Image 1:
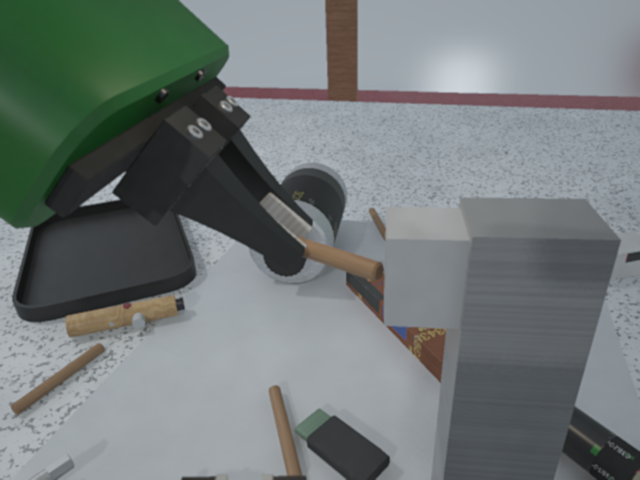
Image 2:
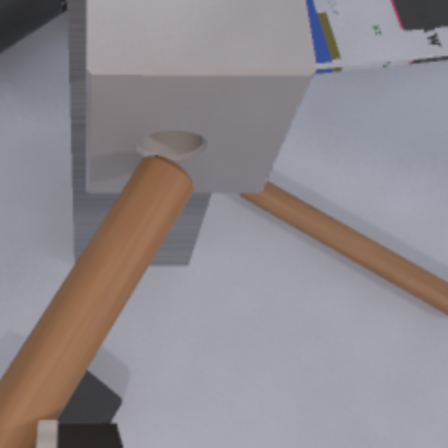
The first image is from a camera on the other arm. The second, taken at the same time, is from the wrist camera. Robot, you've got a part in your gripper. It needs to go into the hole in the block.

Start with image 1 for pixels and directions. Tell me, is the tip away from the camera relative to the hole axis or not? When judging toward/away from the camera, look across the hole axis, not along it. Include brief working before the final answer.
Image 1: tip at [379, 272], hole at [385, 265]
Image 2: tip at [171, 169], hole at [171, 146]
Let g be the gap along the axis, d the offset away from image 1's camera, and s the offset downward in image 1
s ≈ 2.2 mm
In image 1 it looks 1.7 mm out along the axis: 1.0 g + 0.01 d = 1.7
In image 2 it looks -0.2 mm across the axis (right is positive): -0.9 d + 0.43 s = -0.2
Solving: g = 1.7 mm, d = 1.3 mm
Answer: Yes
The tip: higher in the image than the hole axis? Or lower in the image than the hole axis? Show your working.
Tip at [379, 272], hole at [385, 265]
Gap along the axis ≈ 1.7 mm
Pushed straight in, it lands at [384, 272]
Its miss has a component of 6.7 px down in the image
Scale that way ≈ 3.09 px/mm
Offset = 6.7 / 3.09 = 2.2 mm
Answer: Lower
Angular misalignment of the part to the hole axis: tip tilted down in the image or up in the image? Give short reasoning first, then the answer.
Tip at [379, 272]
30 mm back along its center line: [310, 249]
If it were straight, that would be at [289, 269]
The difference has a component of 21.1 px up in the image
At about 2.88 px/mm, that's 21.1 / 2.88 = 7.3 mm
Its rear end leans asin(7.3 / 30) = 14° that way, so its tip points down in the image
Answer: Down
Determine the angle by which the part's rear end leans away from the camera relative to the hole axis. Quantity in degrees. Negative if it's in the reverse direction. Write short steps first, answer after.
If it were straight, the part would be seen about 90° from end-on
It's seen about 119° from end-on
Its rear end leans 119 - 90 = 29° away from the camera, so its tip points toward the camera
Answer: +29
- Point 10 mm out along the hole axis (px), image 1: [354, 264]
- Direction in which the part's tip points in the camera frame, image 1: [0.77, 0.24, -0.60]
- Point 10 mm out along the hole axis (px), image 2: [176, 234]
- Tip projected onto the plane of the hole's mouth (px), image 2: [170, 155]
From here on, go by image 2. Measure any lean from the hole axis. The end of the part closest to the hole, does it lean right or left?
It leans right.
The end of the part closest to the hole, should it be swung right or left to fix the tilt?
It should be swung left.
